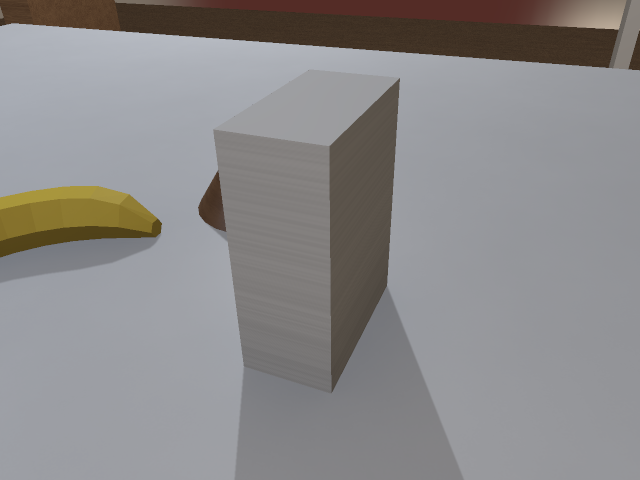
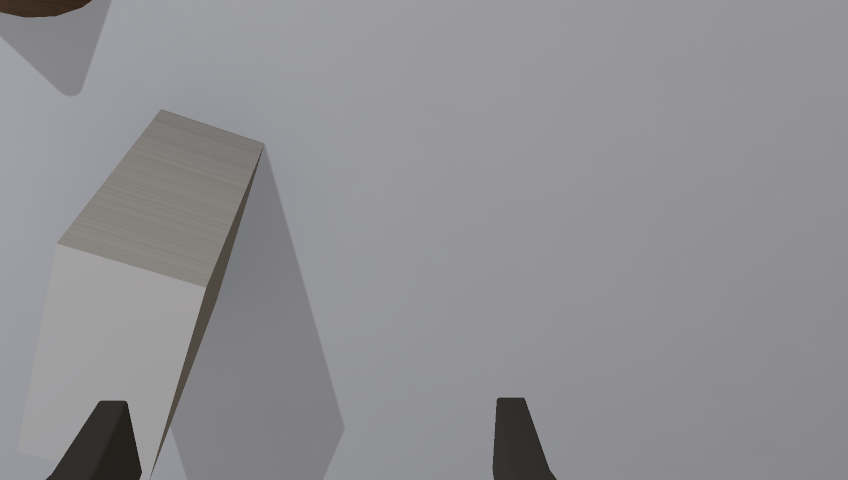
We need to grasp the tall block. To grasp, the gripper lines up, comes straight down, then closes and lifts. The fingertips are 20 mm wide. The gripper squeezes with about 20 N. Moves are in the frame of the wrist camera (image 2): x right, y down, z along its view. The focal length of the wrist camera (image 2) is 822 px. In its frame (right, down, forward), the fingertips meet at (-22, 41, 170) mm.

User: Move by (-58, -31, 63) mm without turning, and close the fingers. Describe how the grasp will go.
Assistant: It's held firmly, and lifts cleanly.
